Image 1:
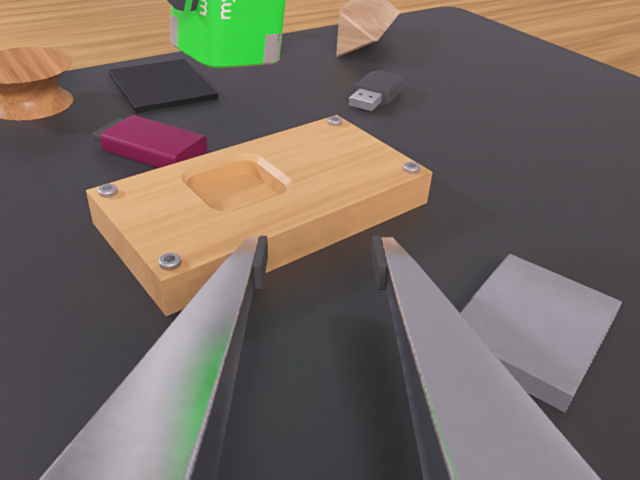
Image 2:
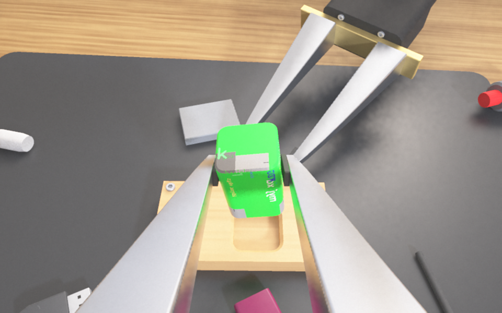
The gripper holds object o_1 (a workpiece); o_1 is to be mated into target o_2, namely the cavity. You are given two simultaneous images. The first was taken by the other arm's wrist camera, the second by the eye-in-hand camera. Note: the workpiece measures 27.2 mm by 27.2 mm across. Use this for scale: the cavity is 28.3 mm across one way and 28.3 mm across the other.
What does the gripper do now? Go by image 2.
Swing the workpiece's back end 7° right, pivoting on its bottom. Move the workpiece 4.7 mm away from the camera. Then guide it straight in.
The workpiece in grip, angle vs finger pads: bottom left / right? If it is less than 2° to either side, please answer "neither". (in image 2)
right
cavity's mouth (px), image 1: (236, 179)
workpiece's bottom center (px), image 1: (224, 52)
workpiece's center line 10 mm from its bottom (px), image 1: (226, 20)
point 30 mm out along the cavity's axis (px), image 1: (233, 99)
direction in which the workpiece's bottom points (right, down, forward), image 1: [-0.15, 0.84, 0.53]
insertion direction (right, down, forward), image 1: [-0.05, 0.80, 0.60]
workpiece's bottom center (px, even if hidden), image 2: (257, 194)
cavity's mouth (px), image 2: (256, 227)
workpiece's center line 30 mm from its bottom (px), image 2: (249, 158)
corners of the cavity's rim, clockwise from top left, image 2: (234, 207), (278, 207), (280, 249), (232, 248)
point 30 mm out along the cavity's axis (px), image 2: (257, 201)
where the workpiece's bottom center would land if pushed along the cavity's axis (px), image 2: (256, 234)
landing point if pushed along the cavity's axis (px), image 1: (230, 173)
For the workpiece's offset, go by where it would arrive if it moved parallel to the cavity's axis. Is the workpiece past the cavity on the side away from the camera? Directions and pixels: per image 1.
Yes
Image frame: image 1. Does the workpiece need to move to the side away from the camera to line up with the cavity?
No
